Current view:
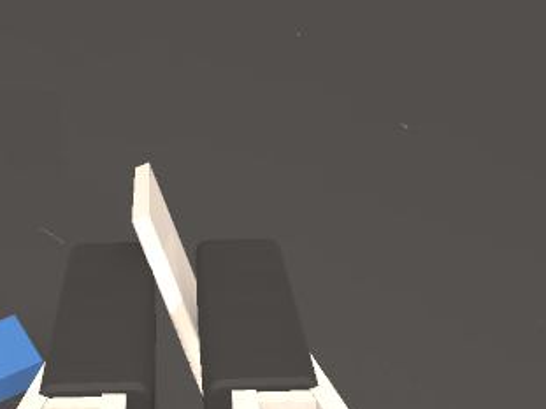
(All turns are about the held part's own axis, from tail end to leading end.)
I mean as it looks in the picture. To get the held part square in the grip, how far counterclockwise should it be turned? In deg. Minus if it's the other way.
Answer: -20
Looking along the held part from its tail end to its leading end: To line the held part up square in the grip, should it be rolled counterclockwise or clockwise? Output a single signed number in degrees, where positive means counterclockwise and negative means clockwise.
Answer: -20
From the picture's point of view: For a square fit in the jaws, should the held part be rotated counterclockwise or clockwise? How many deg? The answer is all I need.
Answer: 20° clockwise
